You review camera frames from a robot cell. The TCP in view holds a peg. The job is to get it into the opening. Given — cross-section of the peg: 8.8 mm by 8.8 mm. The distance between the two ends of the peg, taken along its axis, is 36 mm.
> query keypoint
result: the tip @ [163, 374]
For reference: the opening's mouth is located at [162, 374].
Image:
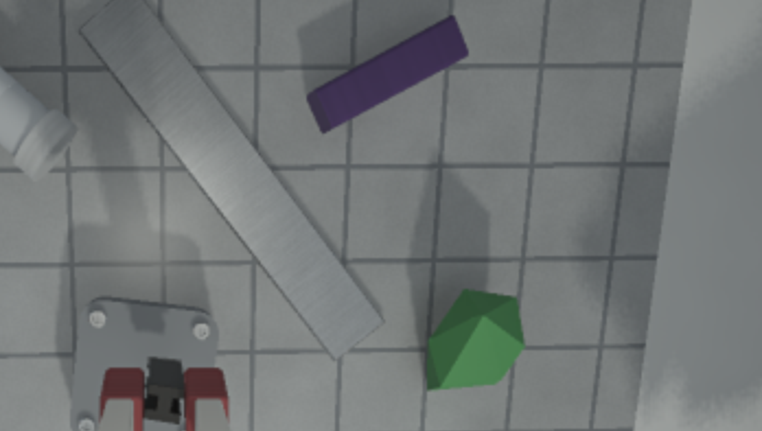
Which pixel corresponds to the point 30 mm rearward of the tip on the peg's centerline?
[164, 398]

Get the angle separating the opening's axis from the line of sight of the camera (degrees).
11.2°

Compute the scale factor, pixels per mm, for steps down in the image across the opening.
3.3

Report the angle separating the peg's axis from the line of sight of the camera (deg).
11.1°

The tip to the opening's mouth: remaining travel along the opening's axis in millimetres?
Unclear when looking along the axis: probably 1 to 23 mm. A look from the side would help.

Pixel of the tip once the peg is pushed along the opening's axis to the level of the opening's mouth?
[163, 368]

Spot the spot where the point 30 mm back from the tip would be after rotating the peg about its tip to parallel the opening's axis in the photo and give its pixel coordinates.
[166, 398]

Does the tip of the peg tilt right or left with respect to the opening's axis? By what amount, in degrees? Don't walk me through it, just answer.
right, 1.2°

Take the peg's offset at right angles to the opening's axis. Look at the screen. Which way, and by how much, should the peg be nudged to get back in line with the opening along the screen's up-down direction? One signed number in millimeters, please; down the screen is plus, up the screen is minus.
+1.8 mm

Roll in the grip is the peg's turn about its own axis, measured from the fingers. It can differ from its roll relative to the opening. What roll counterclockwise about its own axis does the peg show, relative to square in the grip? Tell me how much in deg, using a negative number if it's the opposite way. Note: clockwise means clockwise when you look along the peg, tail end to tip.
-9.6

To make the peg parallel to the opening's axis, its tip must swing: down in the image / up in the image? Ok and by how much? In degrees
0.0°

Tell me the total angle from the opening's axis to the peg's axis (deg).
1.2°
